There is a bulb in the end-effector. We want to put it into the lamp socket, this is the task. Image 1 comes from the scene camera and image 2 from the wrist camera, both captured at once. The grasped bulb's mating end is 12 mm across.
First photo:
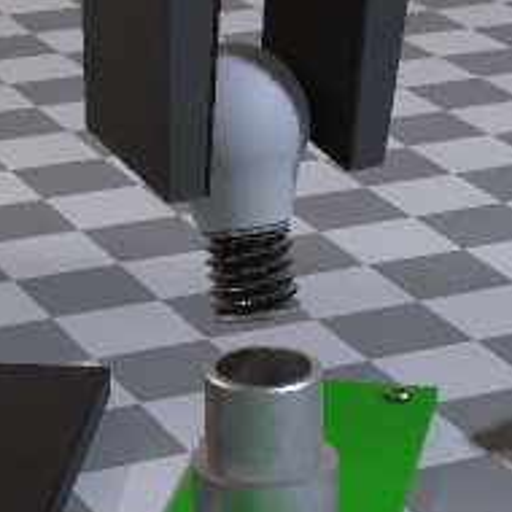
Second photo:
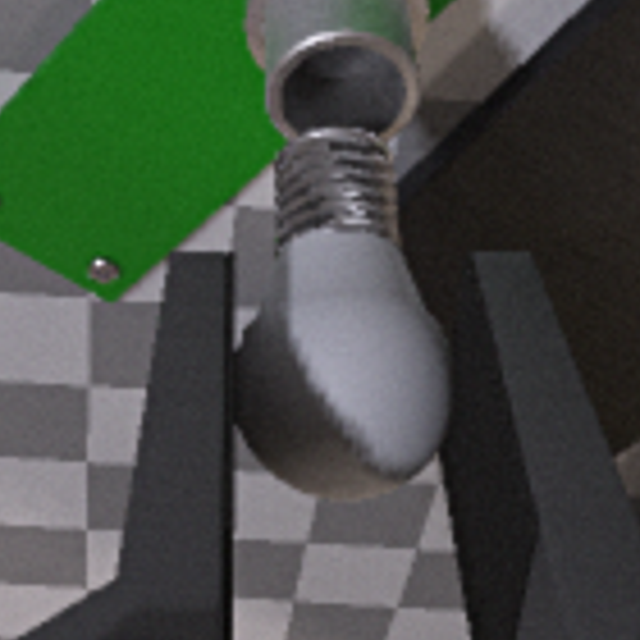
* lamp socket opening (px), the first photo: (263,366)
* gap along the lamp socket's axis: 6 mm
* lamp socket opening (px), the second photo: (342,98)

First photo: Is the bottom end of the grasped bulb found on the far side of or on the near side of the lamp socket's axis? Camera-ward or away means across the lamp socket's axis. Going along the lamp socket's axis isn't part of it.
far side

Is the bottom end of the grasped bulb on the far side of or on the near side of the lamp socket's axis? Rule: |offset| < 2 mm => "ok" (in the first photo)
far side
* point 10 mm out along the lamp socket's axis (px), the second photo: (348,162)
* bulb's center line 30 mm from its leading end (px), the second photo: (344,439)
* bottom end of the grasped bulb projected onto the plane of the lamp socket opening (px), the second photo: (330,123)

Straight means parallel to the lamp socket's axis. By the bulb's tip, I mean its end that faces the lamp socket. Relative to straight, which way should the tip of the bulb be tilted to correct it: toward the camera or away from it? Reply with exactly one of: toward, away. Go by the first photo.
away

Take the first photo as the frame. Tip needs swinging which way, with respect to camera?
Away from the camera.
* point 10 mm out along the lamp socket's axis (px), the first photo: (262,294)
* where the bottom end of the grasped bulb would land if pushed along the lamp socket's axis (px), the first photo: (258,357)
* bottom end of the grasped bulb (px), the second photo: (333,159)
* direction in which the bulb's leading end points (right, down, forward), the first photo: [0.12, 0.97, 0.23]
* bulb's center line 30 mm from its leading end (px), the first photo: (224,81)
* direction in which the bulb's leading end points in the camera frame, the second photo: [0.03, -0.88, 0.47]
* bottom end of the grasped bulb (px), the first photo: (257,315)

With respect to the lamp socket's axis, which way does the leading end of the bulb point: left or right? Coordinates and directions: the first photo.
right

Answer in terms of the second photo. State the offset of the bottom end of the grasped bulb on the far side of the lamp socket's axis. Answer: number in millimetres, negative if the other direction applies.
3

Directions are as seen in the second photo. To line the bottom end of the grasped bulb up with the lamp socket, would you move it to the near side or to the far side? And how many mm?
near side, 3 mm
